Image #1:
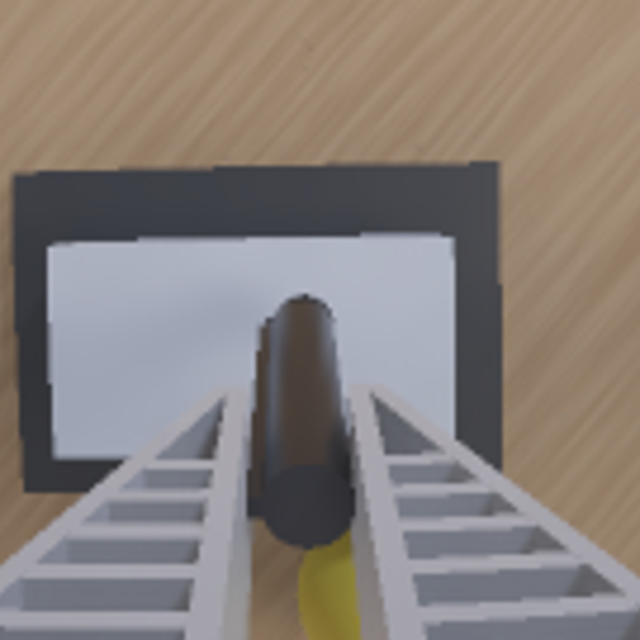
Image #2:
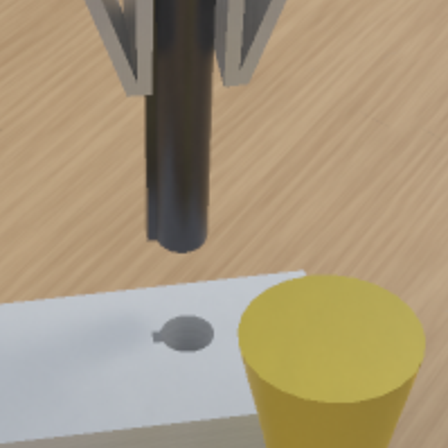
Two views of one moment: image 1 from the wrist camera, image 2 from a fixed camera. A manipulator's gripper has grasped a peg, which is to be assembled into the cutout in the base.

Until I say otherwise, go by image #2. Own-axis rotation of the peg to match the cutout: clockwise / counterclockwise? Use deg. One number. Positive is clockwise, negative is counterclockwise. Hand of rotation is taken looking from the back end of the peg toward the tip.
0.0
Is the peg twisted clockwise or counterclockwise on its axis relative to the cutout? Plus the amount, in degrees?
0.0°
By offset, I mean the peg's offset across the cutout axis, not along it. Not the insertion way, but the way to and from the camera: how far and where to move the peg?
1.3 mm closer to the camera
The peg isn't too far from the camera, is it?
Yes, it is.
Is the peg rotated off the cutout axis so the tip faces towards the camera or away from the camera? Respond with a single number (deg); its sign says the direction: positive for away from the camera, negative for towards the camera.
11.1
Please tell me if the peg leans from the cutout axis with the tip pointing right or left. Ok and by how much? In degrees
1.4° left
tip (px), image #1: (302, 330)
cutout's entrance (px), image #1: (303, 324)
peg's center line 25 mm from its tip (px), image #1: (303, 380)
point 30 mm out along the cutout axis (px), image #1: (305, 341)
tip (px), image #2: (181, 232)
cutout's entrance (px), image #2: (187, 333)
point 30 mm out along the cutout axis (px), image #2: (184, 219)
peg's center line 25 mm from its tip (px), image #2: (182, 145)
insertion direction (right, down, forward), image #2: [0.06, 0.82, 0.58]
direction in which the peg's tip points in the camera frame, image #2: [0.04, 0.69, 0.72]
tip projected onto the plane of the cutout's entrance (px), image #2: (183, 329)
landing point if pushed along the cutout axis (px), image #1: (300, 317)
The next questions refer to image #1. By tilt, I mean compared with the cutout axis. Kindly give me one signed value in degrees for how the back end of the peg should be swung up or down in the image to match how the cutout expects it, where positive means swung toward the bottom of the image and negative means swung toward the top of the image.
-11.2°
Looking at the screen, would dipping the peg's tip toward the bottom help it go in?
Yes
